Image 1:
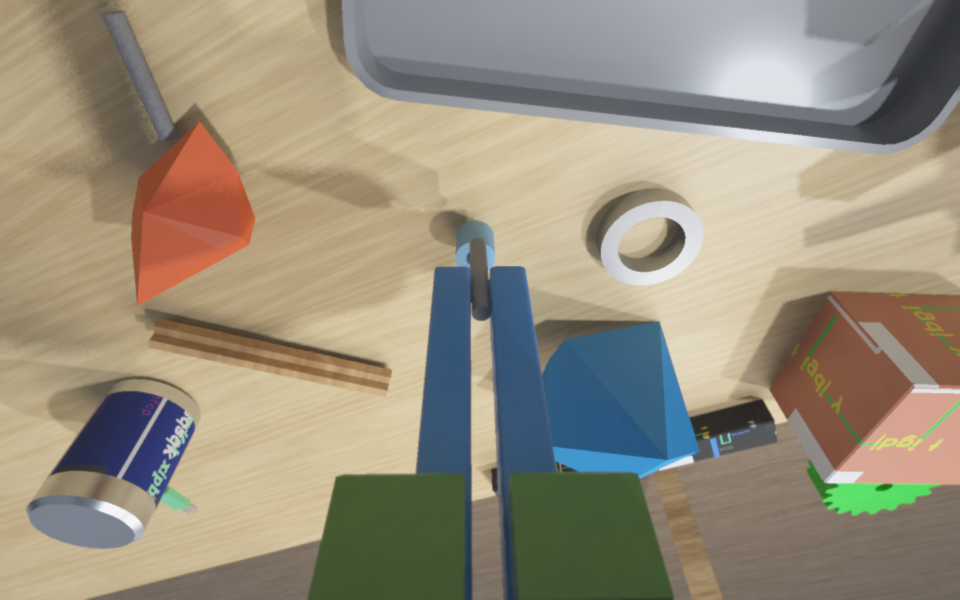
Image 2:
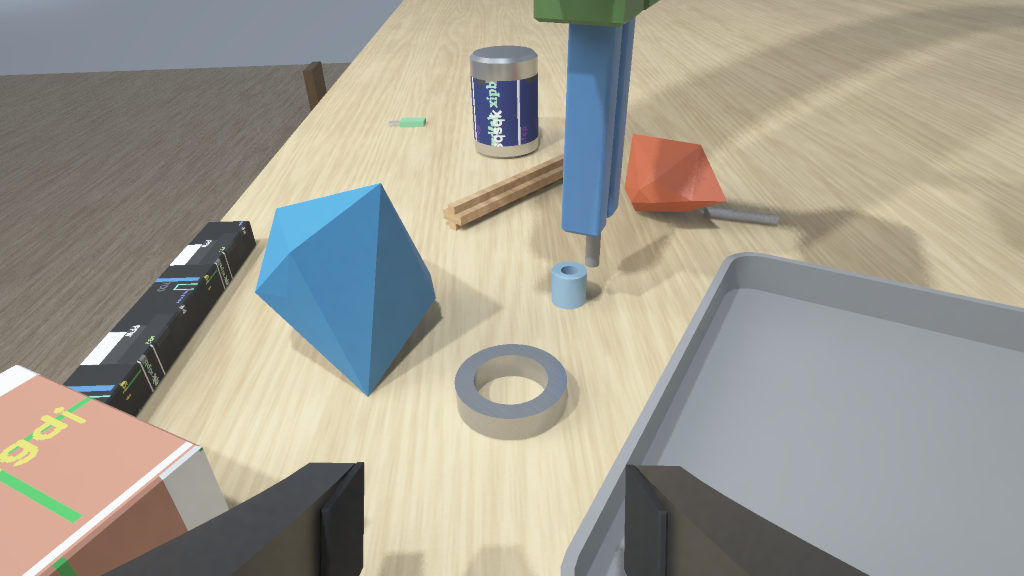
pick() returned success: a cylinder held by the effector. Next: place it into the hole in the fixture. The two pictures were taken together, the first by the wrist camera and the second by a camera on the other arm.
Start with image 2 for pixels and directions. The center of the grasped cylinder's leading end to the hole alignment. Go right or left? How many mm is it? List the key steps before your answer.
Tip at (592, 263), hole at (569, 270)
Gap along the axis ≈ 4.5 mm
Pushed straight in, it lands at (591, 275)
Its miss has a component of 22.3 px right
Scale that way ≈ 2.98 px/mm
Offset = 22.3 / 2.98 = 7.5 mm
Final answer: Left, 7.5 mm

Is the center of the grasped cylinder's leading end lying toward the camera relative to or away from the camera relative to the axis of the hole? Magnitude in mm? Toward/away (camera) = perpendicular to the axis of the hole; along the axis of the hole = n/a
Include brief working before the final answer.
Image 2: tip at (592, 263), hole at (569, 270)
Image 1: tip at (477, 244), hole at (475, 258)
Let g be the gap along the axis, d the offset away from image 2's camera, and s the offset to the right in image 2
s ≈ 7.5 mm
In image 2 it looks 2.3 mm out along the axis: 0.86 g + 0.51 d - 0.01 s = 2.3
In image 1 it looks 0.7 mm across the axis (right is positive): -0.96 d - 0.27 s = 0.7
Solving: g = 4.4 mm, d = -2.8 mm
Final answer: Toward, 2.8 mm

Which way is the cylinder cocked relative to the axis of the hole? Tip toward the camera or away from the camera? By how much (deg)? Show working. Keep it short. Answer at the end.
If it were straight, the cylinder would be seen about 60° from end-on
It's seen about 59° from end-on
Its back end leans 60 - 59 = 1° toward the camera, so its tip points away from the camera
Final answer: Away, 1°

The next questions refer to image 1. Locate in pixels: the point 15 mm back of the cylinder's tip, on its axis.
(479, 276)

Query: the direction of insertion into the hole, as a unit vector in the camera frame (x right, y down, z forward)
[-0.02, -0.64, 0.77]

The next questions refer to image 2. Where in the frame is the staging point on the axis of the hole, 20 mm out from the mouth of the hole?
(570, 217)

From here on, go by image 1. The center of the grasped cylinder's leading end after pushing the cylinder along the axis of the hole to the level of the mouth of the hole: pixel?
(477, 236)

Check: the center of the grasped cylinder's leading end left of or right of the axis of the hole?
Right

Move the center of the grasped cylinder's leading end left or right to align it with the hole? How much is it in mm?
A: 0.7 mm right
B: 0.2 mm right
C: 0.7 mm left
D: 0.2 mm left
C
